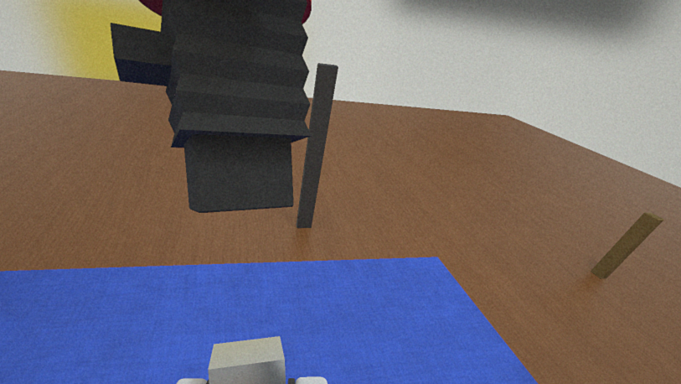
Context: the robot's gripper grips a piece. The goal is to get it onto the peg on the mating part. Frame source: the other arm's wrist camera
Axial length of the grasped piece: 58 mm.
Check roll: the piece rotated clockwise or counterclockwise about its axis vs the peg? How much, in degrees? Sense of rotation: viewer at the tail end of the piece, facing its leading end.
Counterclockwise, 17 degrees
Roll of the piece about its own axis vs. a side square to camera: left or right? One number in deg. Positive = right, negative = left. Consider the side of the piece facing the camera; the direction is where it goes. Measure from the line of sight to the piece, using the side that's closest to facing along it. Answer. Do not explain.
15
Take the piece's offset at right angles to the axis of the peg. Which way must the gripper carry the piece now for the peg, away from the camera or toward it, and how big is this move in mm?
Toward the camera, 9 mm.
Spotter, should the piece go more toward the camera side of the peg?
Yes
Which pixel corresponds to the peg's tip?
(247, 351)
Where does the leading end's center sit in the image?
(240, 208)
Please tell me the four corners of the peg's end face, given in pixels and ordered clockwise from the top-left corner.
(213, 344), (279, 336), (284, 359), (208, 369)
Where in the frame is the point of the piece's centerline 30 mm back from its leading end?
(230, 43)
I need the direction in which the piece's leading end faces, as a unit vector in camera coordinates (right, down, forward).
[0.04, 0.99, 0.13]
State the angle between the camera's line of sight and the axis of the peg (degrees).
61 degrees
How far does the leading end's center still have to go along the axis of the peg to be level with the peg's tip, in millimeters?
25 mm
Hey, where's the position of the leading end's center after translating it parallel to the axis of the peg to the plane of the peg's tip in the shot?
(247, 328)
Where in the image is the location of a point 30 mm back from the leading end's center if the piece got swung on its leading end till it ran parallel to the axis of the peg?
(230, 43)
